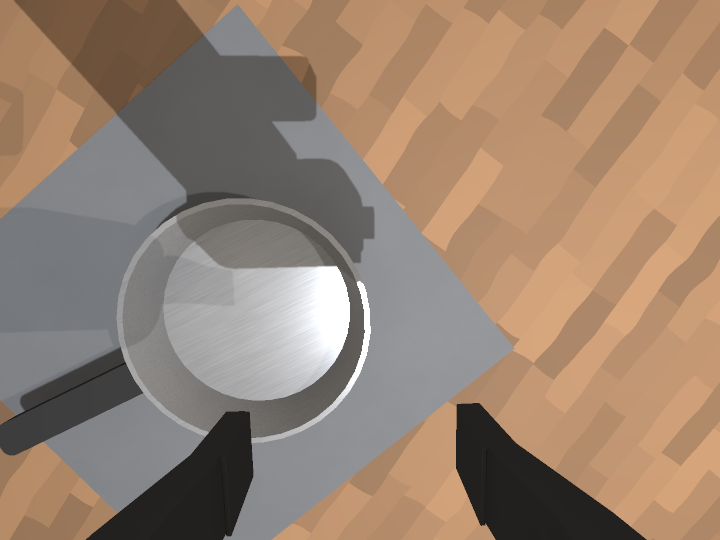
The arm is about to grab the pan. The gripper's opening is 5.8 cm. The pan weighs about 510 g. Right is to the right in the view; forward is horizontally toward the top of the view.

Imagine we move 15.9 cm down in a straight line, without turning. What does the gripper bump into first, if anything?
Nothing
